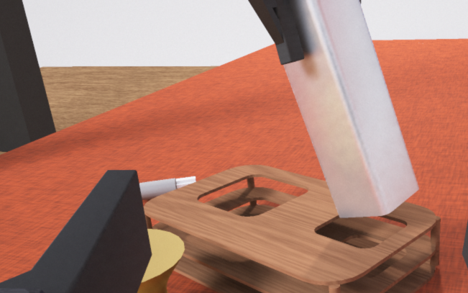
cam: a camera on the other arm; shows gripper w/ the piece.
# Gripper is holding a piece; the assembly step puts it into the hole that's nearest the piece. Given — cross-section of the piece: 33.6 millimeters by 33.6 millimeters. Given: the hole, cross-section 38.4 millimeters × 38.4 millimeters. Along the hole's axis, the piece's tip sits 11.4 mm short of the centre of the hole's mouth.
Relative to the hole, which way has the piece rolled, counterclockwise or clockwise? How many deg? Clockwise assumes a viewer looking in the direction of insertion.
1 degree counterclockwise

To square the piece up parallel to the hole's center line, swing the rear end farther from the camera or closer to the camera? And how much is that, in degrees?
5 degrees closer

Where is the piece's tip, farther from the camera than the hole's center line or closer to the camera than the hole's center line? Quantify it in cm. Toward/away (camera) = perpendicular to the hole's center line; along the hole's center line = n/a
0.5 cm farther

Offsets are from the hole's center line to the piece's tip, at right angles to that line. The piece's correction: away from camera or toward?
Toward the camera.

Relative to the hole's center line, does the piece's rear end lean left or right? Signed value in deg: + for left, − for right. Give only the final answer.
17

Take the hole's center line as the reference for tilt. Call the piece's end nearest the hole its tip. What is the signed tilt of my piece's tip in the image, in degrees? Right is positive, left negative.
17°
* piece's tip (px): (379, 202)
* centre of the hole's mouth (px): (360, 226)
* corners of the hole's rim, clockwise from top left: (308, 231), (354, 206), (412, 222), (368, 251)
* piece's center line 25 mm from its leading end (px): (363, 157)
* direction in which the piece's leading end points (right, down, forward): [0.34, 0.89, 0.29]
